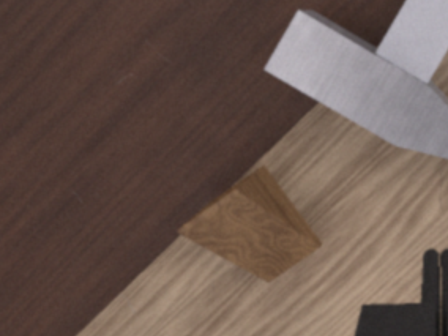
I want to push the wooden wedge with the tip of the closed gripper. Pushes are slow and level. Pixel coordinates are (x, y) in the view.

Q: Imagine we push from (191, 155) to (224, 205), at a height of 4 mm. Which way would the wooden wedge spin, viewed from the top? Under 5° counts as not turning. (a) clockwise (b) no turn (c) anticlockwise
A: c
